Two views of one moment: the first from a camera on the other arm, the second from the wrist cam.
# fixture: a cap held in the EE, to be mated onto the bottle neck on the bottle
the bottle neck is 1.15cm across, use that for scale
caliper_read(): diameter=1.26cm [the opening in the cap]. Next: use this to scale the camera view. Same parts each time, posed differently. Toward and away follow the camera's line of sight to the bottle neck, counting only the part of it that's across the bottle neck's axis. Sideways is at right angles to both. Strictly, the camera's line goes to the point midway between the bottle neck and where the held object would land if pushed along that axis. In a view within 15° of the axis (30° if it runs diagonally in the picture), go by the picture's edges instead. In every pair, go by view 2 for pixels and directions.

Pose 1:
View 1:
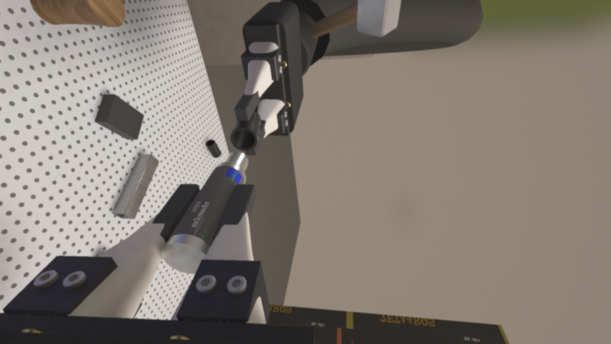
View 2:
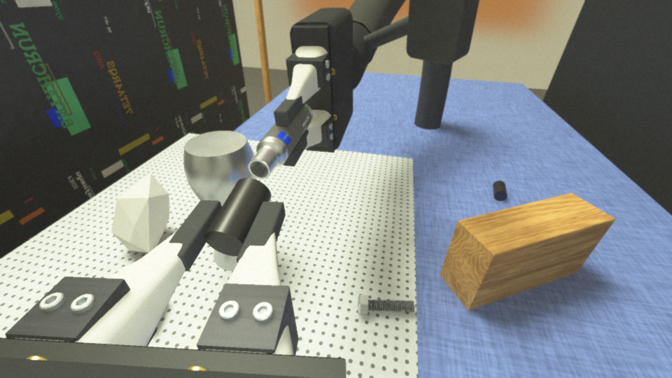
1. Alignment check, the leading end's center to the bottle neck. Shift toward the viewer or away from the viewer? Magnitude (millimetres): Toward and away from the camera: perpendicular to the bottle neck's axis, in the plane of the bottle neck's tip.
away, 3 mm
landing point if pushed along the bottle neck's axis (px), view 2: (268, 170)

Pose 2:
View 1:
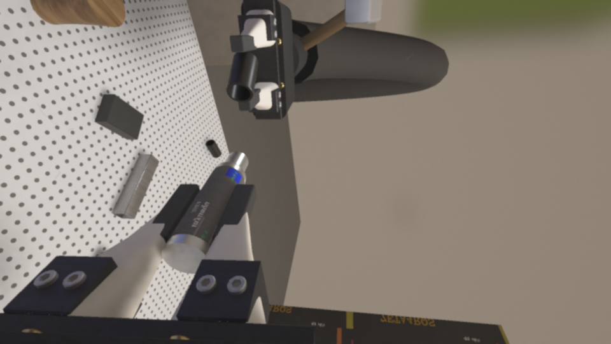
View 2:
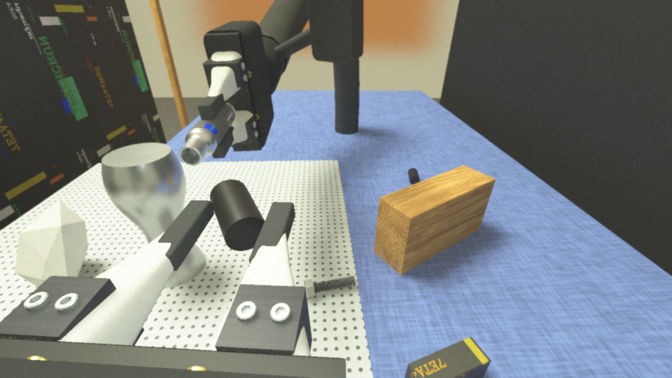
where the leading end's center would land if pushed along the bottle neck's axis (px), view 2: (244, 159)

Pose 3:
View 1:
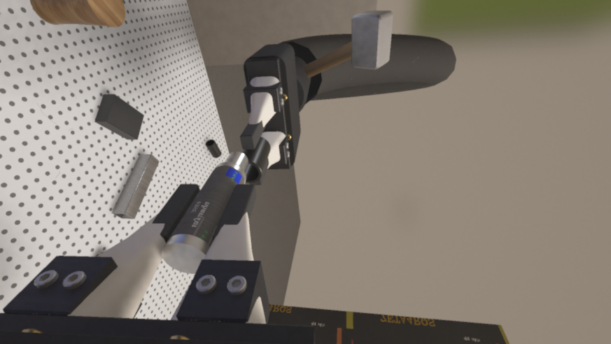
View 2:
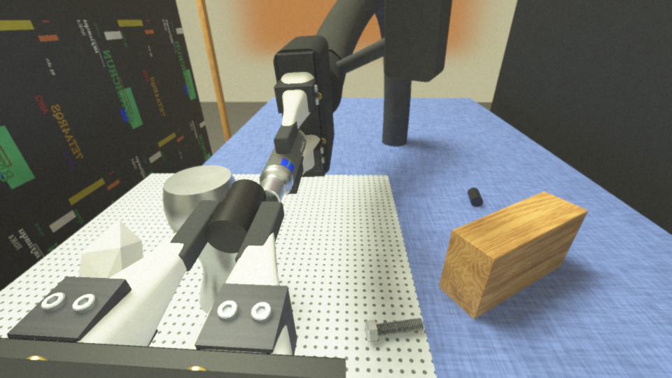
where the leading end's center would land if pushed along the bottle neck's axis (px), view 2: (248, 193)

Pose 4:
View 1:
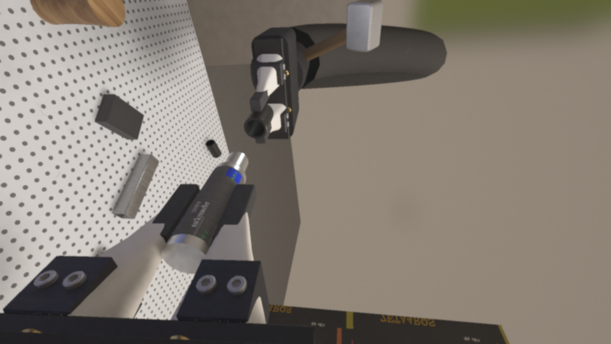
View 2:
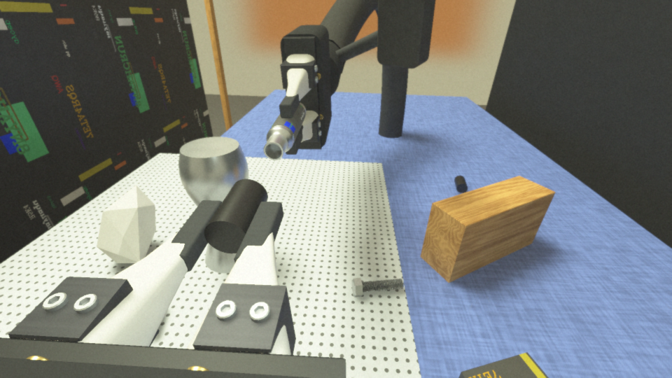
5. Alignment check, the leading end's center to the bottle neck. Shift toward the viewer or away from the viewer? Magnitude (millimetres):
0 mm
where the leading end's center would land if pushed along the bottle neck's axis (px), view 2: (273, 151)
